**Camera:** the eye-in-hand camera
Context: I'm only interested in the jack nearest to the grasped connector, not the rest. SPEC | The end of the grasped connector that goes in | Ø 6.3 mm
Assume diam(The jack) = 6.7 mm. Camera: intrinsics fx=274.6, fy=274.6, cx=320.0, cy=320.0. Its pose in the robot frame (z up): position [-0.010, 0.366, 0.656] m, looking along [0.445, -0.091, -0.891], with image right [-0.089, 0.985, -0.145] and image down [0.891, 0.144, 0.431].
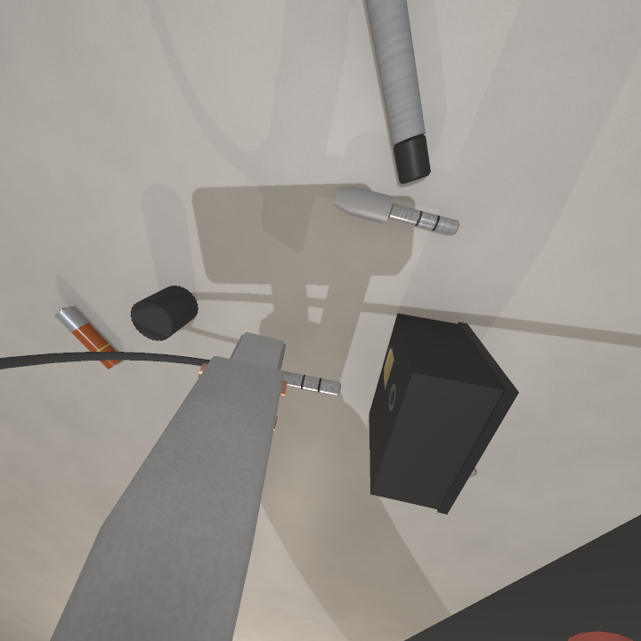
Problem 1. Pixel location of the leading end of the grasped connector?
(340, 389)

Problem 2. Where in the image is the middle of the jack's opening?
(392, 397)

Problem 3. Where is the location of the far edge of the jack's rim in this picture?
(390, 397)

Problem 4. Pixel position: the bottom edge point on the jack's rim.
(391, 405)

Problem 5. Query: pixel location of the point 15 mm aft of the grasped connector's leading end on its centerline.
(307, 382)

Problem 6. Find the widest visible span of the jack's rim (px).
16

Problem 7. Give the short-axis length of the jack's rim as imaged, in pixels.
3

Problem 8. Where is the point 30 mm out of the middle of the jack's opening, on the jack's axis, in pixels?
(325, 384)

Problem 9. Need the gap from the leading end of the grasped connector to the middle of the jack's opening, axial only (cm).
2.3

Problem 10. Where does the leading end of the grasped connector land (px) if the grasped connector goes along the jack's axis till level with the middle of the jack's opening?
(391, 399)

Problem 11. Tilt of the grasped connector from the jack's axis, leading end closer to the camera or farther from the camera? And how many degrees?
0°

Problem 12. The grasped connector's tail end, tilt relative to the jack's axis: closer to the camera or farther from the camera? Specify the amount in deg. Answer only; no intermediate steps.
0°

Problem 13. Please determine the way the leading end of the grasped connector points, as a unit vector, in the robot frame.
[0.04, 1.00, 0.00]

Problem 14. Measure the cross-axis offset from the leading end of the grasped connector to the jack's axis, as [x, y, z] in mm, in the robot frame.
[-1.3, 0.0, -0.1]

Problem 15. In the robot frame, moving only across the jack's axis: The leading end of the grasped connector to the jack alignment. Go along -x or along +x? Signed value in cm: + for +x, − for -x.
-0.1

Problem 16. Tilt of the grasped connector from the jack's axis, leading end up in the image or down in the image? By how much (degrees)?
0°

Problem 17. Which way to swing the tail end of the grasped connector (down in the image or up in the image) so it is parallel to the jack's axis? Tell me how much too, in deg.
0°
